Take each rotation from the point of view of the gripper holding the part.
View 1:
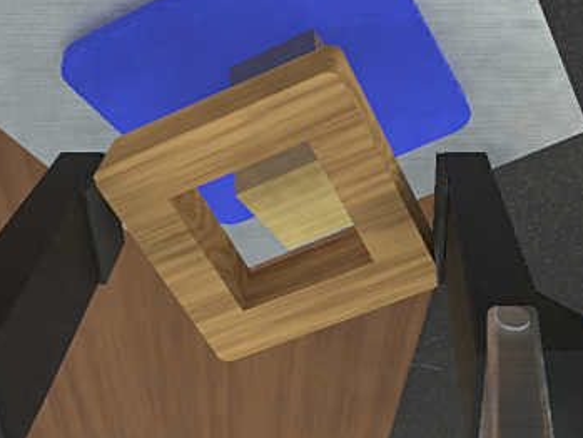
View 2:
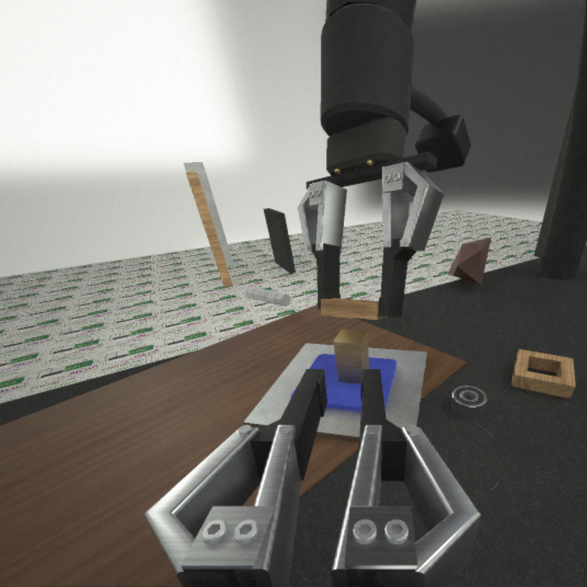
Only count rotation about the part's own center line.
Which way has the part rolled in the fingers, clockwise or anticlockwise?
Anticlockwise

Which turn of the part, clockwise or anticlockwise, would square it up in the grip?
Clockwise
